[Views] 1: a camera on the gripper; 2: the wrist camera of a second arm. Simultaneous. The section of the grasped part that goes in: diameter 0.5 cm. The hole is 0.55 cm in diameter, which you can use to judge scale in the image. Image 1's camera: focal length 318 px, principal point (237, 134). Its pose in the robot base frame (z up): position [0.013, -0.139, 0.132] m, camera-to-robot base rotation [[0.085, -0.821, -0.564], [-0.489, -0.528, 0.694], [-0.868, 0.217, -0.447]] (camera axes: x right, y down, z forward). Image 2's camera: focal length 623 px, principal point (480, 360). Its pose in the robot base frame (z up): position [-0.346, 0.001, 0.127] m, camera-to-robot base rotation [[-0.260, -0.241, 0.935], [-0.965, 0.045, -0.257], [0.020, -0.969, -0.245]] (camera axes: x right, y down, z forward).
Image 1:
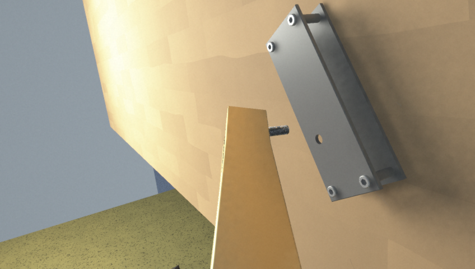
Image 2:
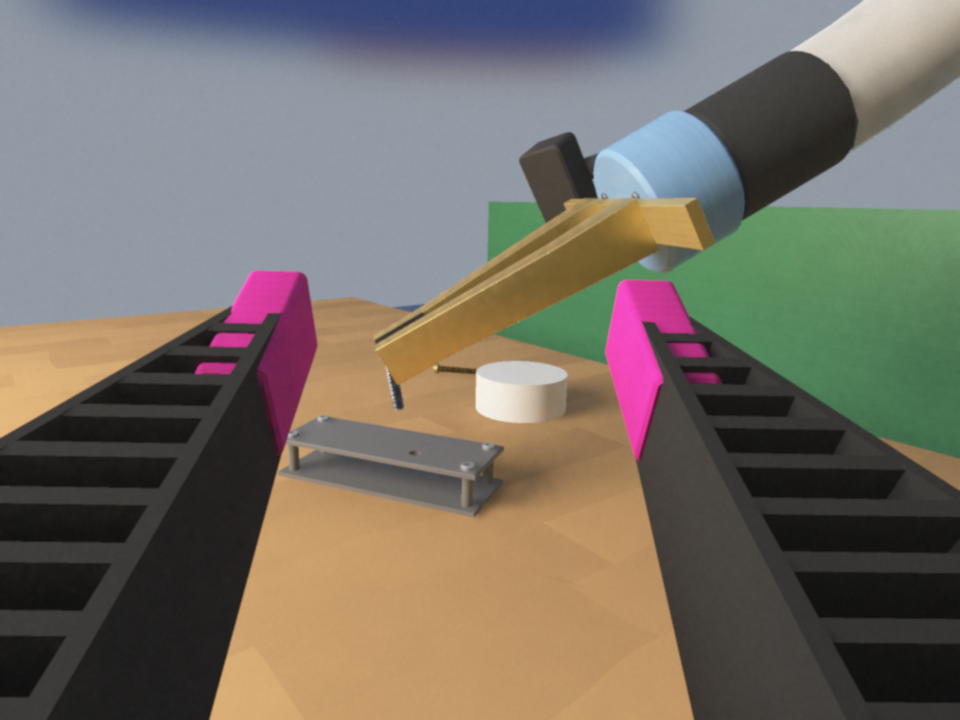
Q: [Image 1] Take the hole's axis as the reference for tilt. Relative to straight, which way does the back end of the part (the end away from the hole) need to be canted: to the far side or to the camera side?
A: Camera side

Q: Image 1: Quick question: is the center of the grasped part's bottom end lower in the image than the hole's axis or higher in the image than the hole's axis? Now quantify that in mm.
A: higher, 9.5 mm

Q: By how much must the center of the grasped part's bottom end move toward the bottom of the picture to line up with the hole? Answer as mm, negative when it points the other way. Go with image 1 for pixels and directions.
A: 9.5
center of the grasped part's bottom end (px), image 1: (287, 129)
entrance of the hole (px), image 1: (318, 139)
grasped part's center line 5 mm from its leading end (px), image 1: (278, 130)
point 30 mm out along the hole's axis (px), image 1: (274, 152)
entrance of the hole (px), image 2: (414, 452)
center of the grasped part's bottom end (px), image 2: (399, 408)
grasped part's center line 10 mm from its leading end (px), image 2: (395, 388)
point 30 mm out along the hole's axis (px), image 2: (414, 389)
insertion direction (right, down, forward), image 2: [-0.02, 0.97, 0.24]
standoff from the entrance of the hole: 19.0 mm
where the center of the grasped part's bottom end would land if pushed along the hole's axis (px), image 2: (399, 447)
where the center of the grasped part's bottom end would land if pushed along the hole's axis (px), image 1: (314, 122)

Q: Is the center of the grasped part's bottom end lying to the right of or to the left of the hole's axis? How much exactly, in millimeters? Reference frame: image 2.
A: left, 6.8 mm

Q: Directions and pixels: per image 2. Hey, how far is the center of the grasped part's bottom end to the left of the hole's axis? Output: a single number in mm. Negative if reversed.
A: 6.8

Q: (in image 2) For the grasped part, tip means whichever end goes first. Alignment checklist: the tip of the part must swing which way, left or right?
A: left

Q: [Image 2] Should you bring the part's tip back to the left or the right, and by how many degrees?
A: The left, 10°
